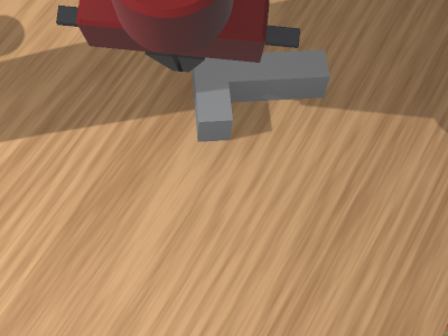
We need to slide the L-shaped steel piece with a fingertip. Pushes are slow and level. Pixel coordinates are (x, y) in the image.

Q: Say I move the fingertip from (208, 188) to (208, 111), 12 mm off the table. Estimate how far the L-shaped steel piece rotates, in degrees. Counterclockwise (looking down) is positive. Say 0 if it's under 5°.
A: -16
